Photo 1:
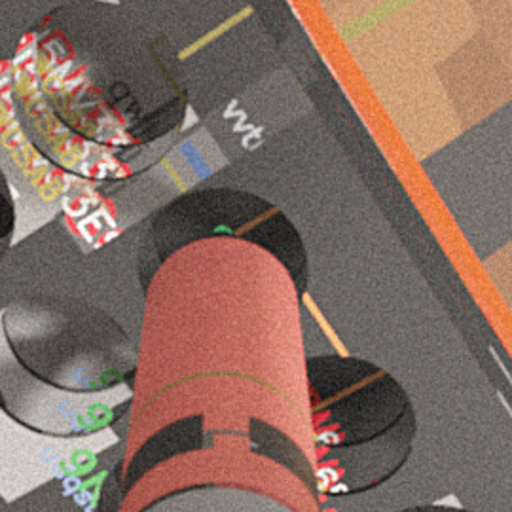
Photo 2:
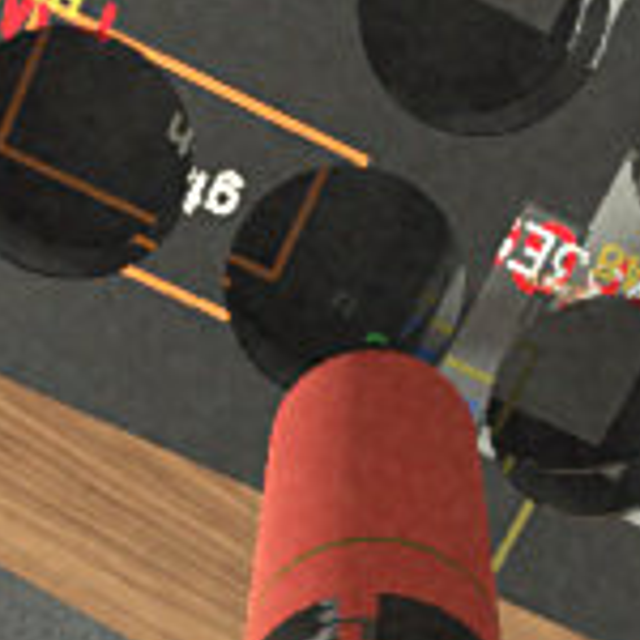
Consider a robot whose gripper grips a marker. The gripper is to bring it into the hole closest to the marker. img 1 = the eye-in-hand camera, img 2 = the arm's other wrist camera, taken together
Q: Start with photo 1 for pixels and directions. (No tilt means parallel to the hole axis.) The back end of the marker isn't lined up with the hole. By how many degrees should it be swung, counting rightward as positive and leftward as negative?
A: -5°

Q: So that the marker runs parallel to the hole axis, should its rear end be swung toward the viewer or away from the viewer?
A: away

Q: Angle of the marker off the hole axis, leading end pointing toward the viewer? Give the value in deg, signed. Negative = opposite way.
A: -3

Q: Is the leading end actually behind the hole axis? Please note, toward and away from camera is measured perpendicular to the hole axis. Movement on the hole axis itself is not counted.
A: no

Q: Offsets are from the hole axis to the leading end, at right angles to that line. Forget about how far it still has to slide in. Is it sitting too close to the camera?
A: Yes
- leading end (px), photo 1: (222, 232)
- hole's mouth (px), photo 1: (222, 270)
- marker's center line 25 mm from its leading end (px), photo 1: (221, 304)
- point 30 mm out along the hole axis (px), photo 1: (197, 370)
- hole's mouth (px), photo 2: (345, 287)
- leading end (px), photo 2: (375, 342)
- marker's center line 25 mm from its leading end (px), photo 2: (374, 442)
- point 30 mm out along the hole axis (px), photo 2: (362, 376)
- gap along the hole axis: 1 mm
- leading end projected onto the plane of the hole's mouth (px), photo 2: (374, 339)
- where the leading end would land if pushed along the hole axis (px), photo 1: (223, 229)

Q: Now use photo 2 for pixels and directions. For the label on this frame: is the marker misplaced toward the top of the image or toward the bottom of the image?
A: Bottom

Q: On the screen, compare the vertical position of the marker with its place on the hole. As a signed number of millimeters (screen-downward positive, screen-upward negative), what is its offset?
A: +5 mm

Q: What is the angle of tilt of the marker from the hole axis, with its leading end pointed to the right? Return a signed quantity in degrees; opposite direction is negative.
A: +4

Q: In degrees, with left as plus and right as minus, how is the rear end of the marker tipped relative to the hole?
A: +4°
